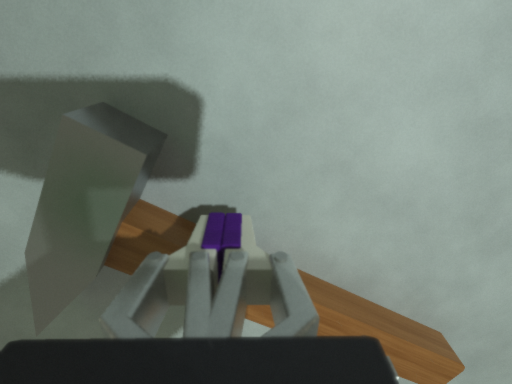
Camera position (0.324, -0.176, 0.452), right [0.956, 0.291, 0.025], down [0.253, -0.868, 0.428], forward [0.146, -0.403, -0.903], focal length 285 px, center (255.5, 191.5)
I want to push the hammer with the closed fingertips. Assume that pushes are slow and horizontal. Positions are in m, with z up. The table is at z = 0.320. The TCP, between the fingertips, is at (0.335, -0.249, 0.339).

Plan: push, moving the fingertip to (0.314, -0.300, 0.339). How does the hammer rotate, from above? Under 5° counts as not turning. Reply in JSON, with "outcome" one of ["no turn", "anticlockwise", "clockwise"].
{"outcome": "clockwise"}
